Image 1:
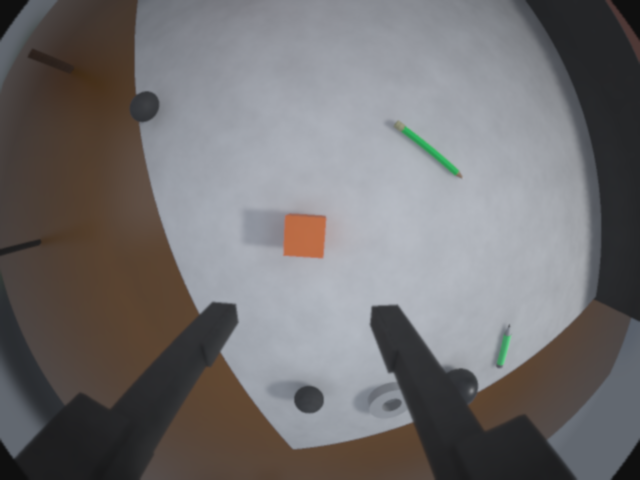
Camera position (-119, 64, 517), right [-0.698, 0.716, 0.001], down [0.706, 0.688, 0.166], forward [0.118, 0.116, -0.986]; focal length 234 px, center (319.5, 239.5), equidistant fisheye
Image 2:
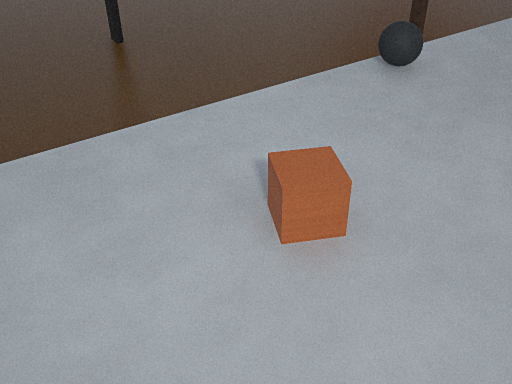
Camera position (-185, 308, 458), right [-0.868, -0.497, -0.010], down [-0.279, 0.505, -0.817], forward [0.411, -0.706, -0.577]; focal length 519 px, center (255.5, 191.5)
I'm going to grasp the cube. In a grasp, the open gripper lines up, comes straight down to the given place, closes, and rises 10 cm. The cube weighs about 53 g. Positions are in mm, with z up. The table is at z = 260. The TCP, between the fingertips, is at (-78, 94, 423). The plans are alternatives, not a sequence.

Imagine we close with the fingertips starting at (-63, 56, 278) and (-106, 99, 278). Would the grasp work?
Yes.

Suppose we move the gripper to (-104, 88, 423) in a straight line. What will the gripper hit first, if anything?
Nothing

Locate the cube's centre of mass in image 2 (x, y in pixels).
(306, 194)

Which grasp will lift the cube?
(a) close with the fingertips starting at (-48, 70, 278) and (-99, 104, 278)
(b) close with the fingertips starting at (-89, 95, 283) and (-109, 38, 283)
(a)

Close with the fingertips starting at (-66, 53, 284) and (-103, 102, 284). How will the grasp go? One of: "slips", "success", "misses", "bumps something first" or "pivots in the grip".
success

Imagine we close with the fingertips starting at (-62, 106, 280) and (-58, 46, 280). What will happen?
It slips out as the fingers close.

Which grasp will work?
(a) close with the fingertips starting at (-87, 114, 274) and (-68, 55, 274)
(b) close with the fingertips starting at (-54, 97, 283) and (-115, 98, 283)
(a)

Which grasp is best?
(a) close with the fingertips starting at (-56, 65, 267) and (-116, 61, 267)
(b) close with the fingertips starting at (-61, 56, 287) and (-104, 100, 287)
(b)

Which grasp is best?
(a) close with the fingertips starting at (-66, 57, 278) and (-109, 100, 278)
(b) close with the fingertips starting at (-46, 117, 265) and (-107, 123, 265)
(a)
